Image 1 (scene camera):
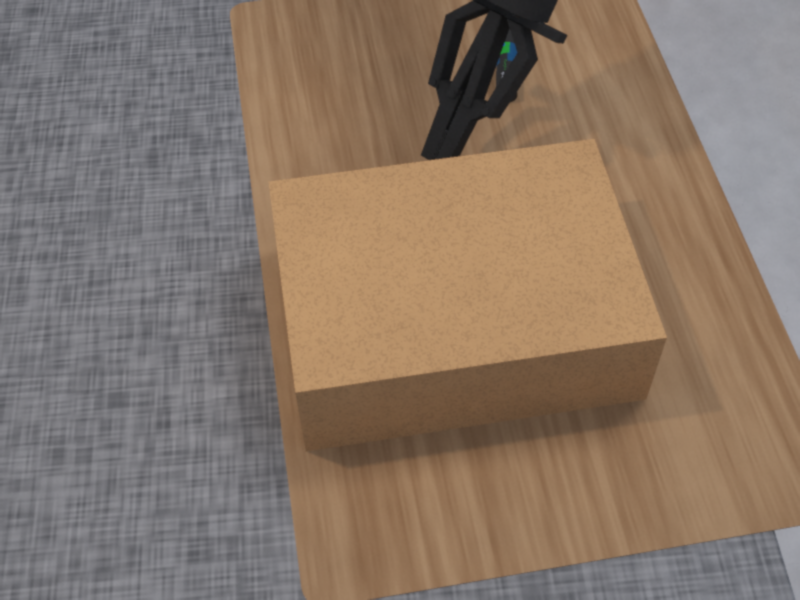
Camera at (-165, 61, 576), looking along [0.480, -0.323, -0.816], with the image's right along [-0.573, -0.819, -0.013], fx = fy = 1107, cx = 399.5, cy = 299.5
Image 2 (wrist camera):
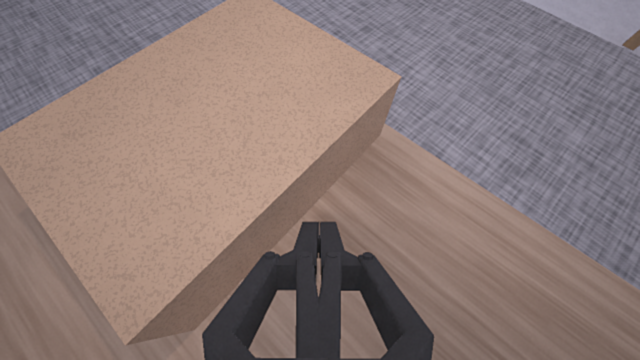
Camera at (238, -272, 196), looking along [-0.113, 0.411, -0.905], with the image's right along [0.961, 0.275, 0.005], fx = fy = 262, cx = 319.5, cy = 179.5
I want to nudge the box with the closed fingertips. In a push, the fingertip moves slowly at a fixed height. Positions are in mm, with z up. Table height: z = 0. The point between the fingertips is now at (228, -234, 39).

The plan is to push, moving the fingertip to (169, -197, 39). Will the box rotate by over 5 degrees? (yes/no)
no

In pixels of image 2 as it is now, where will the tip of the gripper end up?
(252, 157)

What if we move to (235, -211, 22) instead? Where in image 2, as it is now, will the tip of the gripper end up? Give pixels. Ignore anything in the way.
(338, 208)
